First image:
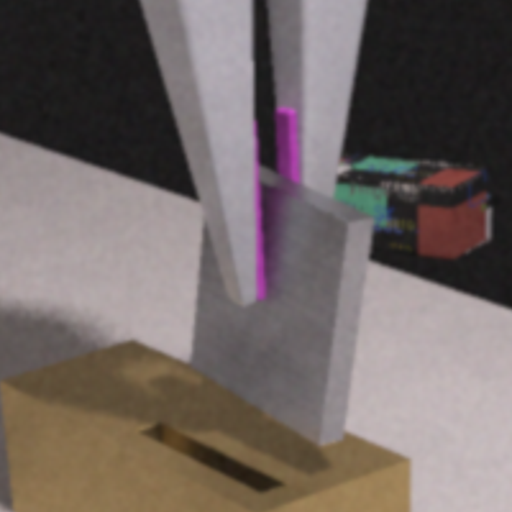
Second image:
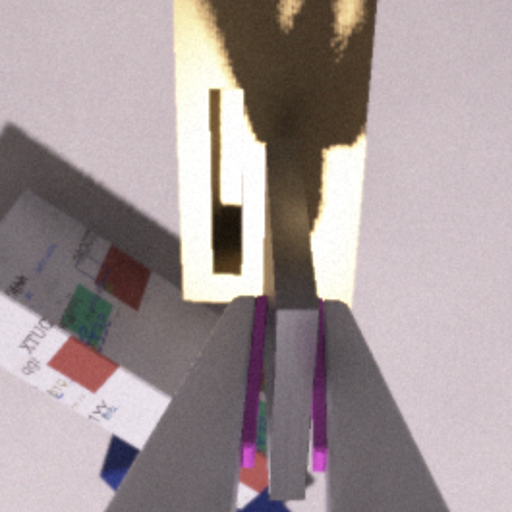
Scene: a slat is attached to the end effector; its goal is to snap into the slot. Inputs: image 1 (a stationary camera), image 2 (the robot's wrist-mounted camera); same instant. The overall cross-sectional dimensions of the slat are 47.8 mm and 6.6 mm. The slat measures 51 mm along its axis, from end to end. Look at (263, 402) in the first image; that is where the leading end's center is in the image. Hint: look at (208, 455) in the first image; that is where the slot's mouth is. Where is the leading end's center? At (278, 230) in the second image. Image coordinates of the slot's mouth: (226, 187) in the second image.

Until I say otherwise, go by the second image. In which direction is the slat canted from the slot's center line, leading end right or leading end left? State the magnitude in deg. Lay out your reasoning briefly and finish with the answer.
Leading end at (278, 230)
50 mm back along its center line: (291, 411)
If it were straight, that would be at (266, 385)
The difference has a component of 29.8 px right
At about 6.04 px/mm, that's 29.8 / 6.04 = 4.9 mm
Its back end leans asin(4.9 / 50) = 6° that way, so its leading end points left
Answer: 6° left

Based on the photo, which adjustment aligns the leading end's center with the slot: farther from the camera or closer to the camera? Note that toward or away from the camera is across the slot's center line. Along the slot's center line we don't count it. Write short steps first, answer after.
The second image: leading end at (278, 230), slot at (226, 187)
The first image: leading end at (263, 402), slot at (208, 455)
Let g be the gap along the axis, d the offset away from the second image's camera, and s the offset to the right in the second image
s ≈ 13.0 mm
In the second image it looks 6.9 mm out along the axis: 0.47 g + 0.88 d - 0.07 s = 6.9
In the first image it looks 11.3 mm out along the axis: 0.92 g - 0.35 d + 0.19 s = 11.3
Solving: g = 10.8 mm, d = 3.1 mm
Answer: Closer

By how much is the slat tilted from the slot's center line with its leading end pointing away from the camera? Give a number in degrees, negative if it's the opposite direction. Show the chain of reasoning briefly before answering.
If it were straight, the slat would be seen about 31° from end-on
It's seen about 37° from end-on
Its back end leans 37 - 31 = 6° farther from the camera, so its leading end points closer to the camera
Answer: -6
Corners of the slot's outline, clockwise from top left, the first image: (137, 430), (161, 421), (287, 483), (261, 492)
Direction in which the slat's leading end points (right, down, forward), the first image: [0.00, 0.87, 0.50]
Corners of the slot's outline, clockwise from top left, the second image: (210, 89), (242, 90), (241, 274), (213, 273)
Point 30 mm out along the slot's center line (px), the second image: (211, 257)
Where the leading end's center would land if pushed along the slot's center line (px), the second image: (279, 207)
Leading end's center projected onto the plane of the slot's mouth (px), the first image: (265, 445)
